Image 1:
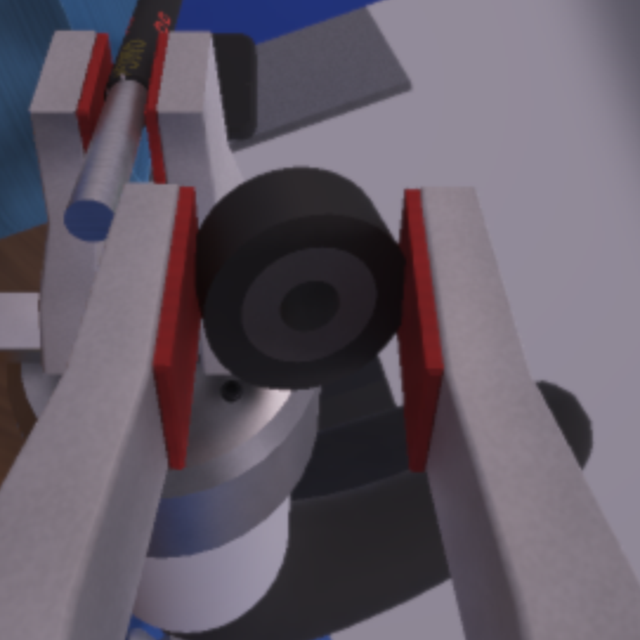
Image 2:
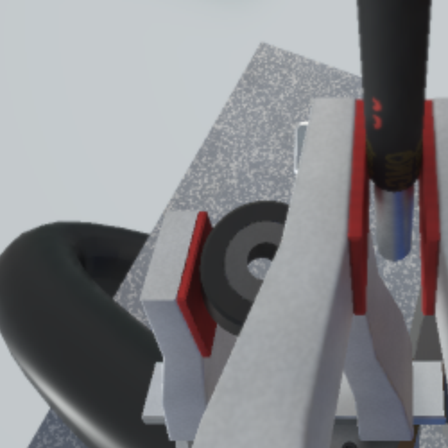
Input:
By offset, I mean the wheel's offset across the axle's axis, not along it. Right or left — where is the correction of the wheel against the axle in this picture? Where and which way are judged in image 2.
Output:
Right
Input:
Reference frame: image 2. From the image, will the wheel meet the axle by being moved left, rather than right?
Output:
No
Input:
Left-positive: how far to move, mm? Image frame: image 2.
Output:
-29.4 mm
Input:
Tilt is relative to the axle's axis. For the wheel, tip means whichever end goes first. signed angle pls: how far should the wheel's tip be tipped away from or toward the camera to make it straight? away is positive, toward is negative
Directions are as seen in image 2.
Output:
+7.5°
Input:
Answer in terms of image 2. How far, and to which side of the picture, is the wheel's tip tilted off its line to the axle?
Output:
11.7° to the right
